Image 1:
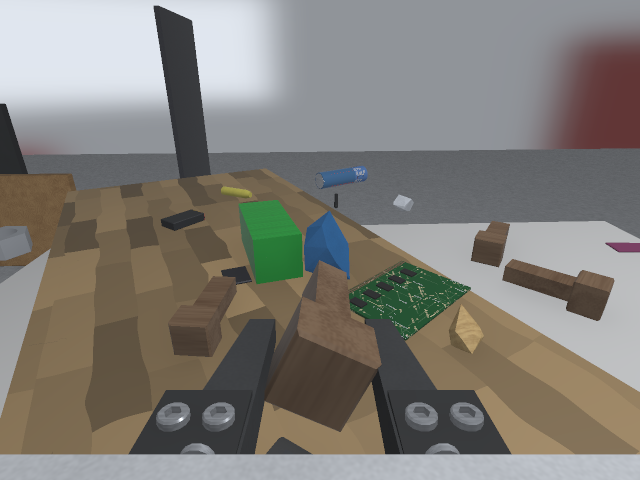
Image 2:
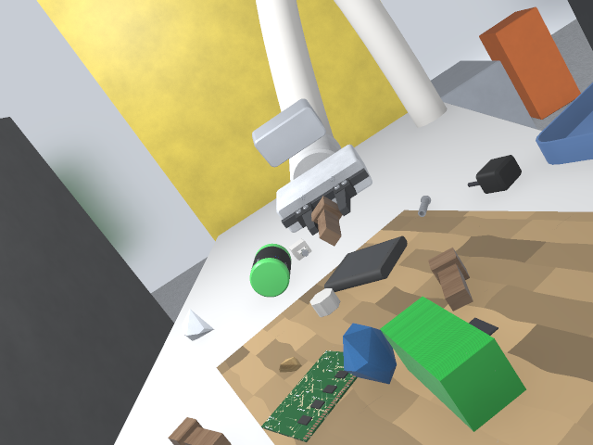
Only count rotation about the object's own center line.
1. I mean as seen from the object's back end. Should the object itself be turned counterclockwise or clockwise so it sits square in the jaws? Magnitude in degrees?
Counterclockwise, 25 degrees
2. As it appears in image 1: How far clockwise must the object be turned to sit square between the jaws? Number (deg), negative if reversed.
-25
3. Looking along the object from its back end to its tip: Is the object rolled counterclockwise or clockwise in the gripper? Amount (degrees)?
Clockwise, 25 degrees
